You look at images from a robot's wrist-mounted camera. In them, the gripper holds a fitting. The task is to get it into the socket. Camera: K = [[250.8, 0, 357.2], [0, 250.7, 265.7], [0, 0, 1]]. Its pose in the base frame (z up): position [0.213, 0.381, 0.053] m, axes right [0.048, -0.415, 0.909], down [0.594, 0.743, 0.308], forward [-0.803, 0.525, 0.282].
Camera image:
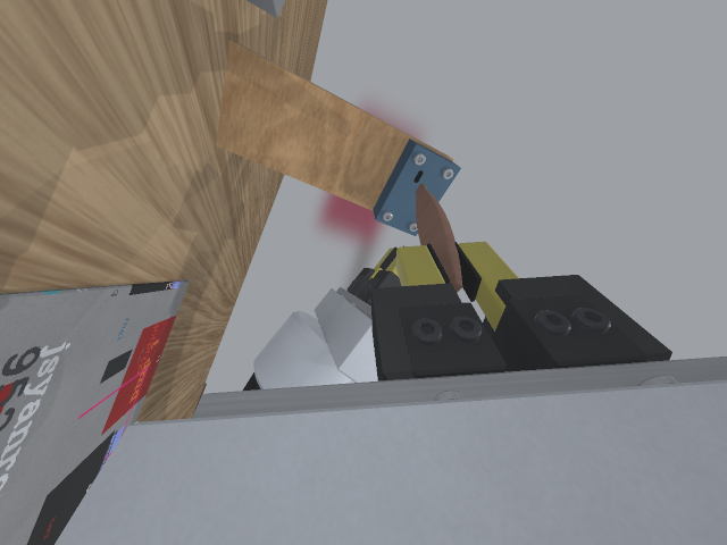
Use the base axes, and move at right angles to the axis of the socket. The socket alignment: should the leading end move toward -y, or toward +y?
-y
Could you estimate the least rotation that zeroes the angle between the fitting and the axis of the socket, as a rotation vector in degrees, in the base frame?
[0, -4, -5]
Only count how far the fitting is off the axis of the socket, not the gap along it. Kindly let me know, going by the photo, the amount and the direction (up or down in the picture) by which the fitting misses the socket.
Down, 3 mm
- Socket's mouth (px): [418, 176]
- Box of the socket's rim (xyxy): [413, 170, 423, 182]
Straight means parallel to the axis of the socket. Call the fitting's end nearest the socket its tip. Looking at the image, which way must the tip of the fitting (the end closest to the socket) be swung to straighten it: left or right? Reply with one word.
left
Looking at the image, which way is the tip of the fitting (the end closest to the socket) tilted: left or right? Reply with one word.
right
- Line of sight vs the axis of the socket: 23°
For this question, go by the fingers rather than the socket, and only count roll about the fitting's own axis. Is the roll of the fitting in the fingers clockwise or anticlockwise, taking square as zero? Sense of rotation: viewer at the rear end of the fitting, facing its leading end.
Clockwise
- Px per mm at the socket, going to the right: 1.8
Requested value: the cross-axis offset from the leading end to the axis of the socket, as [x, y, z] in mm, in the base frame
[0.0, -3.6, -0.2]
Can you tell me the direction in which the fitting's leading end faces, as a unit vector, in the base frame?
[-0.99, -0.09, 0.07]
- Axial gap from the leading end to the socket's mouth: 10 mm
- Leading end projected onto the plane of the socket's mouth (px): [415, 182]
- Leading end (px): [419, 189]
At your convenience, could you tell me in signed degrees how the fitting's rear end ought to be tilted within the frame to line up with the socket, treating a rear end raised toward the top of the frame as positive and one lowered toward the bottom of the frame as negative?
+3°
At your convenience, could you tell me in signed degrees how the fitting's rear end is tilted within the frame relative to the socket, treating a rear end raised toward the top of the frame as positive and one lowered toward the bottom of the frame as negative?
-3°
